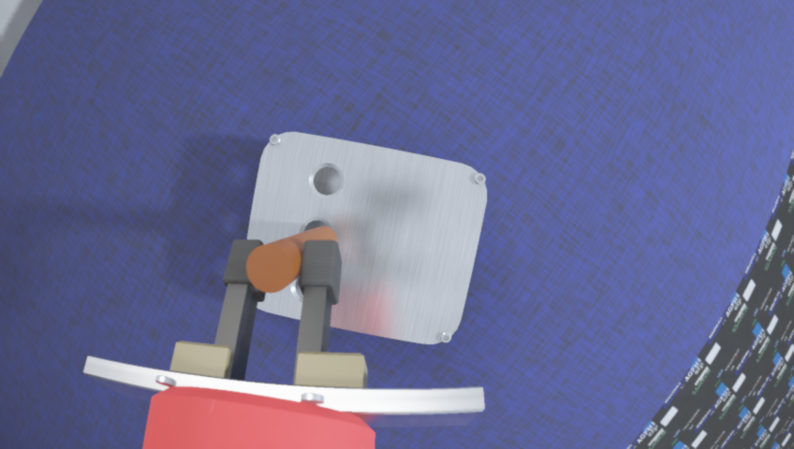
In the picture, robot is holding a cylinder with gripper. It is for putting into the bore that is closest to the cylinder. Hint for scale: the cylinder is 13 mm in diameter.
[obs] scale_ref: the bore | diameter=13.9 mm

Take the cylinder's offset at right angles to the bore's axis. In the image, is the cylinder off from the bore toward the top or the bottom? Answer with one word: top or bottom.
bottom
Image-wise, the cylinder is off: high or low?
Low
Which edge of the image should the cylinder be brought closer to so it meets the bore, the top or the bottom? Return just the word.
top
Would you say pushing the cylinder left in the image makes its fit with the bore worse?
No
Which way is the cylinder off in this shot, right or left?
It's off to the right.
